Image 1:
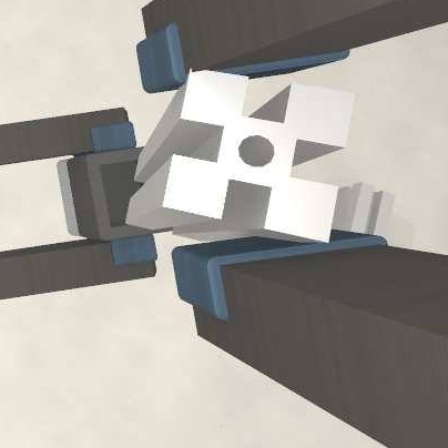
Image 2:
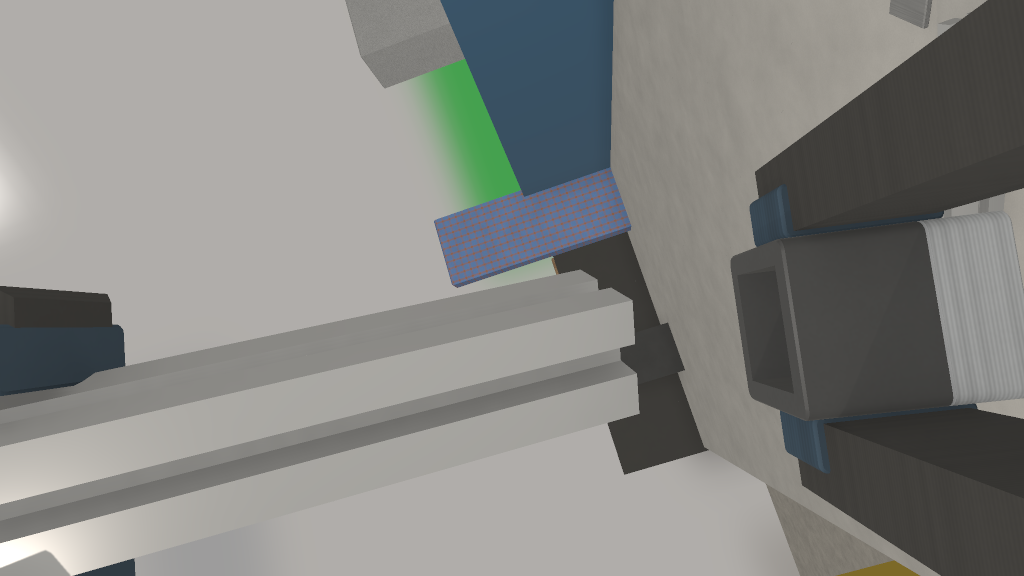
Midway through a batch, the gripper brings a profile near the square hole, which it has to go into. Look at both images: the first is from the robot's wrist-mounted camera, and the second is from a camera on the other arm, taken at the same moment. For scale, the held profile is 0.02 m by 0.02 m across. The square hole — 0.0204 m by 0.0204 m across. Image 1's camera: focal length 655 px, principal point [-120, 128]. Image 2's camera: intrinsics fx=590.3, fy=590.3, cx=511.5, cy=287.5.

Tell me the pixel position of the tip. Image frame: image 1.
[169, 197]
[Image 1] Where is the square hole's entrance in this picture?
[135, 191]
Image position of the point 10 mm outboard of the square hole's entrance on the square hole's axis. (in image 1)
[149, 191]
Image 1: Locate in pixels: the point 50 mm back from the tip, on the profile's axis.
[195, 183]
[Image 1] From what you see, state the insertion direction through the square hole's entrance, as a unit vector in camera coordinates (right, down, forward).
[-0.03, 0.11, 0.99]
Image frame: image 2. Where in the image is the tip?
[608, 337]
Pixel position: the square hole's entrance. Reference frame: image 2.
[762, 328]
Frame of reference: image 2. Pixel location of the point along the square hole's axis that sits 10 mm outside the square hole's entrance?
[704, 335]
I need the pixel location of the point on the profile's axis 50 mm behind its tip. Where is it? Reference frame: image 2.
[314, 409]
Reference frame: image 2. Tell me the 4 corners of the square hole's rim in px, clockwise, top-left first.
[737, 275], [774, 265], [794, 393], [752, 380]
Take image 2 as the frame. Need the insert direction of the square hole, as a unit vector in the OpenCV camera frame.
[0.99, -0.13, -0.08]
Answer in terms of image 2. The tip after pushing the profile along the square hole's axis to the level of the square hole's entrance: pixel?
[765, 318]
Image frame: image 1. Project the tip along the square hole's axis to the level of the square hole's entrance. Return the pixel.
[130, 197]
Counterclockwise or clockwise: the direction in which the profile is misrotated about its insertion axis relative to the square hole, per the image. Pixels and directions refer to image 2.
clockwise
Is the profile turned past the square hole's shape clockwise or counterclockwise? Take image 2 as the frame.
clockwise
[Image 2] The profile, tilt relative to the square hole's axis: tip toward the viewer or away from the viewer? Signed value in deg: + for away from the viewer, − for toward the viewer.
18
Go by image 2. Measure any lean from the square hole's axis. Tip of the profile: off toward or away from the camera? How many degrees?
Away, 18°
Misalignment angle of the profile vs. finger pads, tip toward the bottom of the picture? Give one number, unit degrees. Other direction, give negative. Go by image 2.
-8
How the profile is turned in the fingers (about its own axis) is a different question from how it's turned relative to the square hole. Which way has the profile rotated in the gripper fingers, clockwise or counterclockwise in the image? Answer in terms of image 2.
Clockwise
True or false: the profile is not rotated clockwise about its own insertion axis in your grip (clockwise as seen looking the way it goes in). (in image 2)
False
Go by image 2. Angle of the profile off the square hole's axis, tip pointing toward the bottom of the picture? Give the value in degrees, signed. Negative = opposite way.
-7
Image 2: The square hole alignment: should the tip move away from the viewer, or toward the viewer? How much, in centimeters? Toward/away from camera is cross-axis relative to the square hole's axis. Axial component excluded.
away, 0.22 cm
